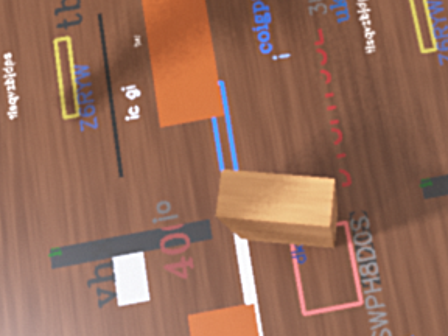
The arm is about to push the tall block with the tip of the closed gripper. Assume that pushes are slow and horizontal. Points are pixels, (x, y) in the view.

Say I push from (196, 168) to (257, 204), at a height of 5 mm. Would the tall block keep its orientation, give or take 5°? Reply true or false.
true
